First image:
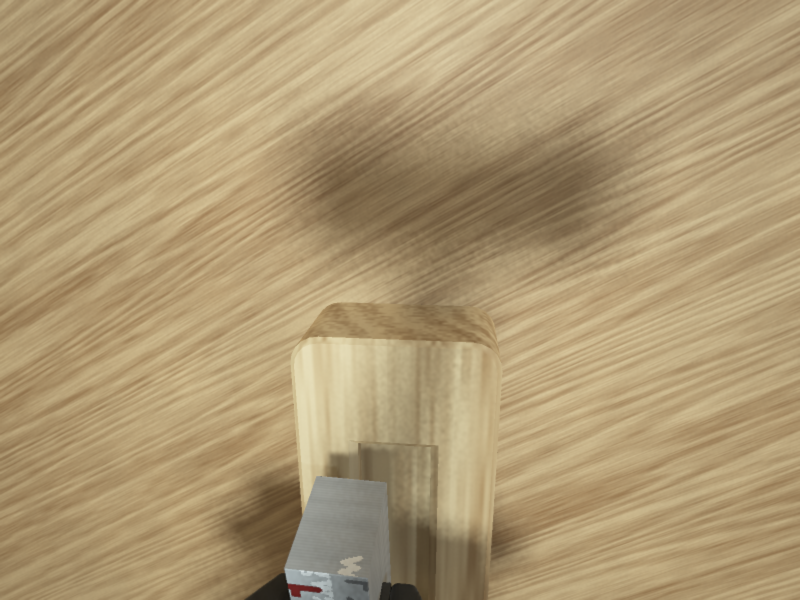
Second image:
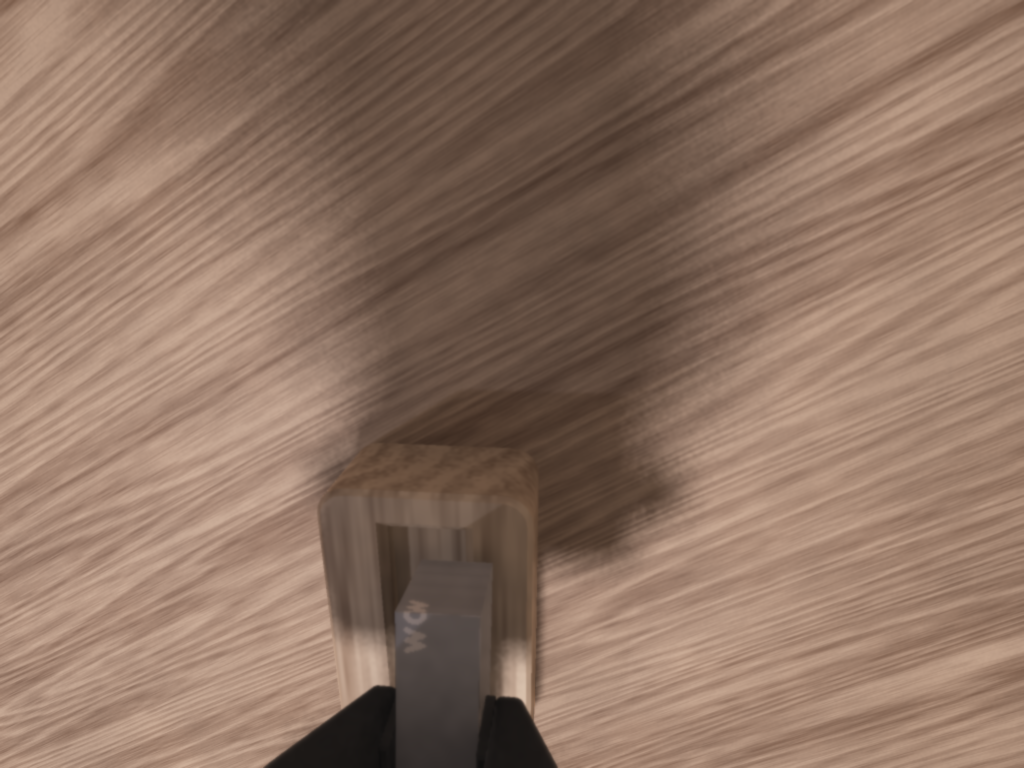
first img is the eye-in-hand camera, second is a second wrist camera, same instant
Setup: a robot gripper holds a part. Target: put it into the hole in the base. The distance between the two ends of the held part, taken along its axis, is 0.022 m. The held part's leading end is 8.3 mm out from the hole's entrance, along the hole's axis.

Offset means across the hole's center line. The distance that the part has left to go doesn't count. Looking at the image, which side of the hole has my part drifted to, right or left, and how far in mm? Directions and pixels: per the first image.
Left, 8.3 mm

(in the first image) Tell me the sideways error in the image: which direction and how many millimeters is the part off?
Left, 8.3 mm

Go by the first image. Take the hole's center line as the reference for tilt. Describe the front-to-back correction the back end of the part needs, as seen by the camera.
Leaning toward the camera

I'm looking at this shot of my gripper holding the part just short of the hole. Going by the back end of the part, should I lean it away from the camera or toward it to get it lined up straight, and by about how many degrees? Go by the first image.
Toward the camera, 11.2°

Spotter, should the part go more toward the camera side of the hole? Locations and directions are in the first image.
No

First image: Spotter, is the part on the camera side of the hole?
Yes

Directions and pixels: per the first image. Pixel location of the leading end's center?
[358, 551]

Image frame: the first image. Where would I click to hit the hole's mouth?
[393, 538]

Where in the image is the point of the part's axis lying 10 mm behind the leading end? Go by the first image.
[349, 591]

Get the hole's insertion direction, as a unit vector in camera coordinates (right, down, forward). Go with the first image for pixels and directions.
[0.09, -0.31, 0.95]

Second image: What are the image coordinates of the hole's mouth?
[429, 630]

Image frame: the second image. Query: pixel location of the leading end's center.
[455, 669]

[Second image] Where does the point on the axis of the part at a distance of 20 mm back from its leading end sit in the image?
[438, 734]

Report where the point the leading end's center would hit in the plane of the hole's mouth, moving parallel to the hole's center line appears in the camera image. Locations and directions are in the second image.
[462, 642]

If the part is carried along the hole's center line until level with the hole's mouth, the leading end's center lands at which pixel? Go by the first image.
[363, 527]
